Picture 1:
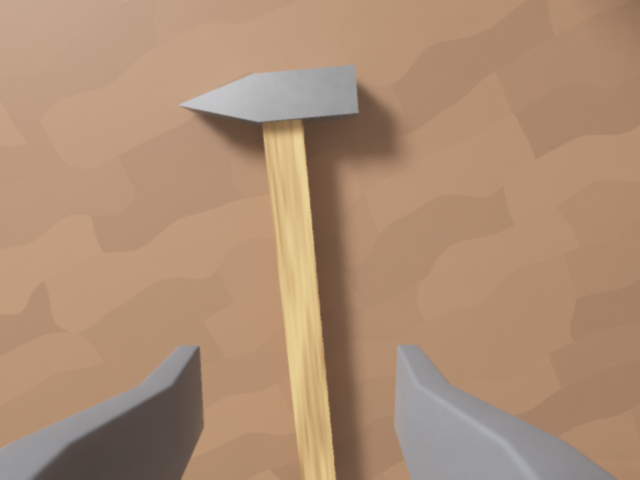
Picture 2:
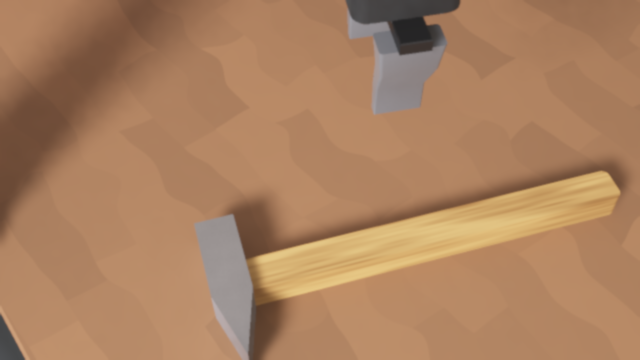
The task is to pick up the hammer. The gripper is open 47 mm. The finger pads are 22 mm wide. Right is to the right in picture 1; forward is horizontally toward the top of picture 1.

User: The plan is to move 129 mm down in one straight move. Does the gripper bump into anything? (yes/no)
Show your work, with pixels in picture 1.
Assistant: Path of the gripper's tip: (299, 387) to (308, 264)
Height above the table: 155 mm to 26 mm
Nothing is in the way.
Answer: no

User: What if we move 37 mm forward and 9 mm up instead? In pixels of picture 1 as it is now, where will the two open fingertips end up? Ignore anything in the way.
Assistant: (180, 246) and (410, 246)

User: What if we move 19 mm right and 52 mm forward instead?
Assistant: (278, 171) and (490, 172)

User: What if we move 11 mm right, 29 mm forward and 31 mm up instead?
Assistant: (204, 321) and (512, 320)
